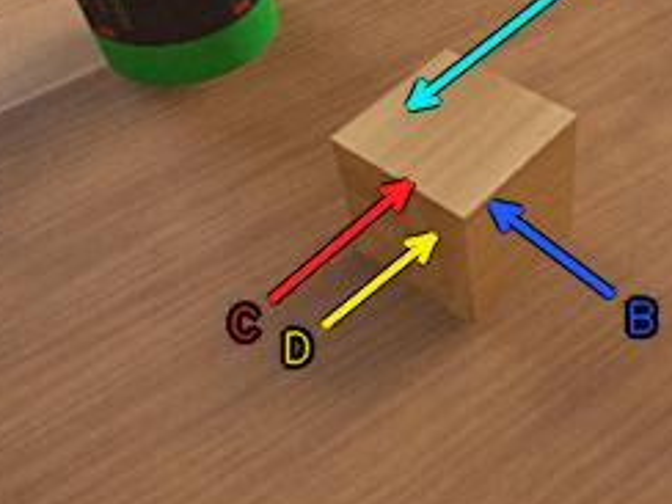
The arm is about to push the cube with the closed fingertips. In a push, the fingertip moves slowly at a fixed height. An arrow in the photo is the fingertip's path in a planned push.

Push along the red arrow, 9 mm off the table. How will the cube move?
It slides, and turns clockwise by about 40° (seen from above).
